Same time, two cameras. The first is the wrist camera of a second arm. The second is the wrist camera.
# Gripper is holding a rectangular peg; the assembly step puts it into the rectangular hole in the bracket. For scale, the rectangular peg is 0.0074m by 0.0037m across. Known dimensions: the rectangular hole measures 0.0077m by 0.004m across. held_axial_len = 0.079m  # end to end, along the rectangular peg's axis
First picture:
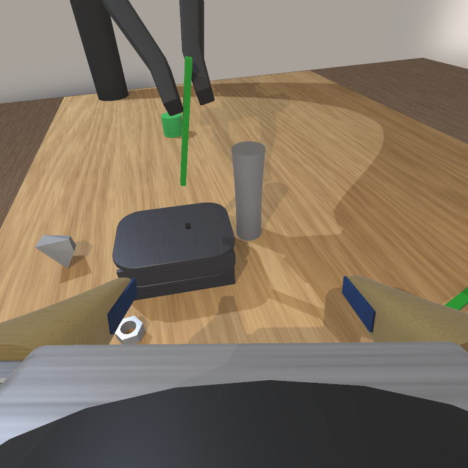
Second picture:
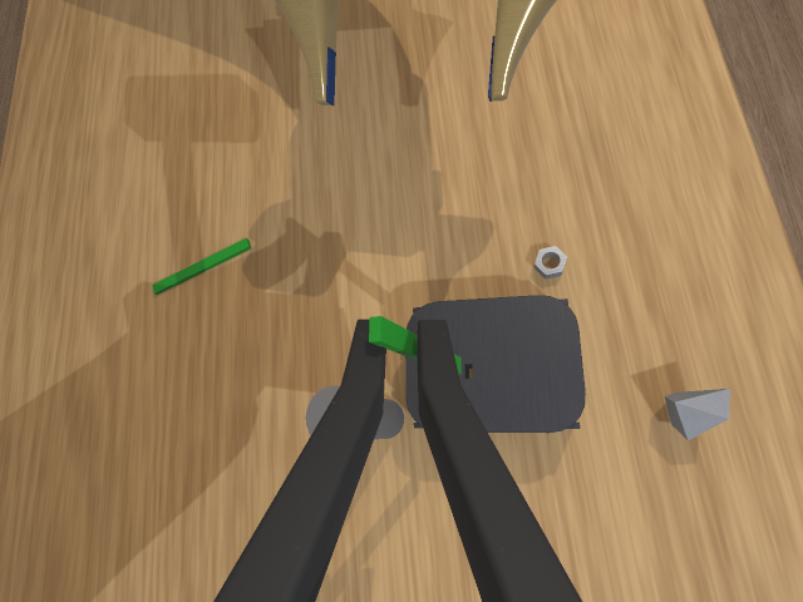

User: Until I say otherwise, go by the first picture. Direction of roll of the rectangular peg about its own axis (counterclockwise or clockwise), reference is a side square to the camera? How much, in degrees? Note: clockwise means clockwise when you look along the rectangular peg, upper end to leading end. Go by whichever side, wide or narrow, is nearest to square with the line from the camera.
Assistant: Can't tell exactly from this view: probably between 15° clockwise and 26° counterclockwise. A closer look or another angle would help.
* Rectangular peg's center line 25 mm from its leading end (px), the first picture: (184, 149)
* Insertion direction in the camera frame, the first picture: [0.03, 0.77, 0.64]
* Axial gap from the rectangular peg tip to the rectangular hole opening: 36.9 mm
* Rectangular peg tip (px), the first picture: (183, 183)
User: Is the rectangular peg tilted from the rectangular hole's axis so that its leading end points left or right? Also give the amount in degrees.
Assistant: 10° left
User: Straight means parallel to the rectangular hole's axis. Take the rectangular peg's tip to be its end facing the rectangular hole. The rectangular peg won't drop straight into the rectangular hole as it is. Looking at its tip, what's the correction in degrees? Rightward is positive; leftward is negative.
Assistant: +10°
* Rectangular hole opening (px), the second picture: (468, 371)
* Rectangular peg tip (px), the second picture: (457, 366)
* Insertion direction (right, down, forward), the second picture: [0.24, 0.25, 0.94]
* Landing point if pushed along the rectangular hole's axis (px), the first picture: (189, 224)
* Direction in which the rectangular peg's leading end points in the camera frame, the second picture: [0.40, 0.26, 0.88]
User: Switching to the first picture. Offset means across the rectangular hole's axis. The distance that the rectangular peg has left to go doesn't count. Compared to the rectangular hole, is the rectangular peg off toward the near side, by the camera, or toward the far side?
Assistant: Toward the far side, 1.7 mm.
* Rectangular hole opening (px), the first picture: (187, 225)
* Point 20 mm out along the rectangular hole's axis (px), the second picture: (464, 366)
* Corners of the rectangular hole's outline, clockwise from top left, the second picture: (464, 363), (472, 363), (472, 378), (465, 379)
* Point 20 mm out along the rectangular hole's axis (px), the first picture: (184, 204)
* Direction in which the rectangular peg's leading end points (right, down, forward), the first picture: [-0.14, 0.77, 0.62]
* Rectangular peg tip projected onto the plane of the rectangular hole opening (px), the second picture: (466, 374)
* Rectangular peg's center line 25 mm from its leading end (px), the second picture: (437, 357)
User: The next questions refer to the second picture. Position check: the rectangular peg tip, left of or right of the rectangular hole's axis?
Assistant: Left
